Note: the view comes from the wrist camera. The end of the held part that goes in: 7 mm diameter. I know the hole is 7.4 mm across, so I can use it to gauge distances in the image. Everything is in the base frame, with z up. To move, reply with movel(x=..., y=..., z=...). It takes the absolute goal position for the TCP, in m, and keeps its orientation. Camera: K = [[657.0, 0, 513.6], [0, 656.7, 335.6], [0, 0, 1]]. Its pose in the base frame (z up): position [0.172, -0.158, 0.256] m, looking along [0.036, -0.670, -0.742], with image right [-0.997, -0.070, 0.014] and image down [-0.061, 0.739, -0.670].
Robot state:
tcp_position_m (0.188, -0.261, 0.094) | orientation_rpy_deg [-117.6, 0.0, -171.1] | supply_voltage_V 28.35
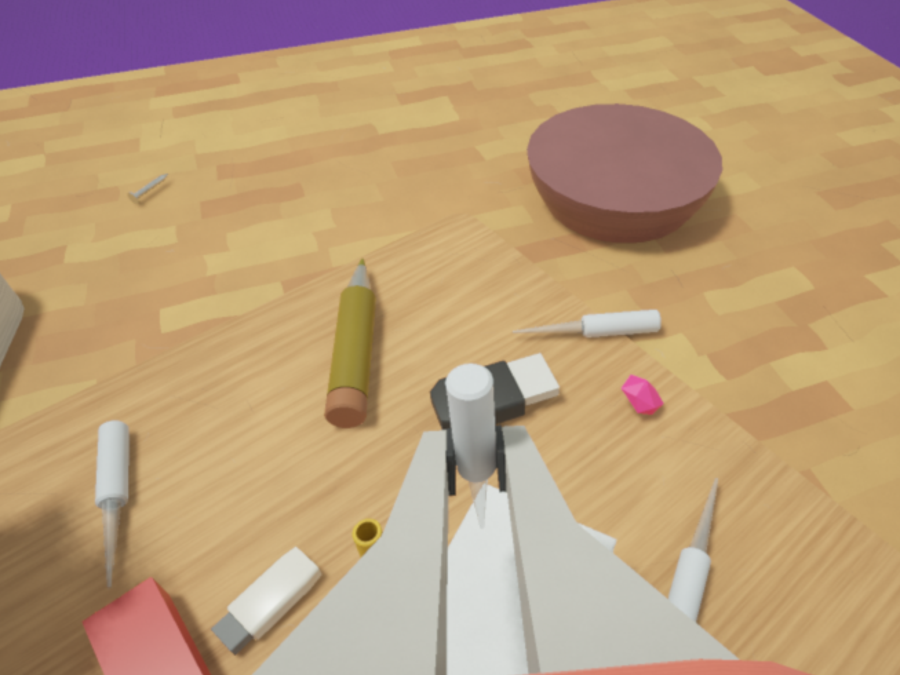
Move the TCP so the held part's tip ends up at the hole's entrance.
movel(x=0.227, y=-0.258, z=0.091)
